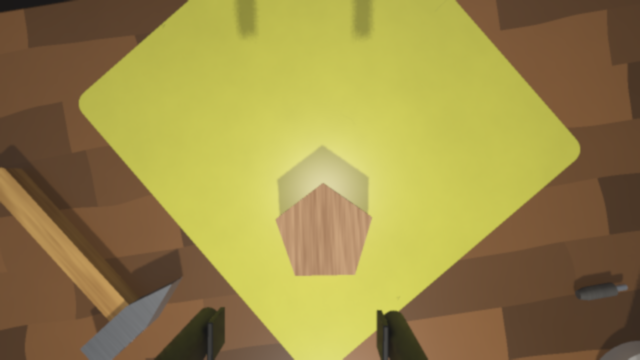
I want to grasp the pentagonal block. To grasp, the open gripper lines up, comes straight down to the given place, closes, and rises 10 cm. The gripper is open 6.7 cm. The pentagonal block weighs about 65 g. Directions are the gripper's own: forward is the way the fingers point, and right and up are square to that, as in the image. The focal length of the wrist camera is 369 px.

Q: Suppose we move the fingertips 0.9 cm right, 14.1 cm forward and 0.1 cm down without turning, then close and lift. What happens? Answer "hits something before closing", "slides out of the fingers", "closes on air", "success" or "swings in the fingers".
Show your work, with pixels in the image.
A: Open fingertips: (282, 258) and (363, 260)
Their height above the table: 1.2 cm
Way in: clear.
The fingers overlap it by 1.6 cm from their tips.
Width at the pads: 5.7 cm
Once gripped, the pads press on it about 20° from head-on.
Weight: about 65 g
Center of mass: (324, 231), 2.3 cm horizontally from the middle of where it's gripped
The pads can hold that.
Answer: success

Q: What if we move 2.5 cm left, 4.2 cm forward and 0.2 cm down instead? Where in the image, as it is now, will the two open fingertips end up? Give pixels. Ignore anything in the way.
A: (200, 297) and (320, 299)

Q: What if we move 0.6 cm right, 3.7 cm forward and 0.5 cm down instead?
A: (254, 307) and (378, 309)

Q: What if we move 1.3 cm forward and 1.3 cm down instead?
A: (232, 341) and (372, 344)

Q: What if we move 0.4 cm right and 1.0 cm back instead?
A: (228, 335) and (390, 338)
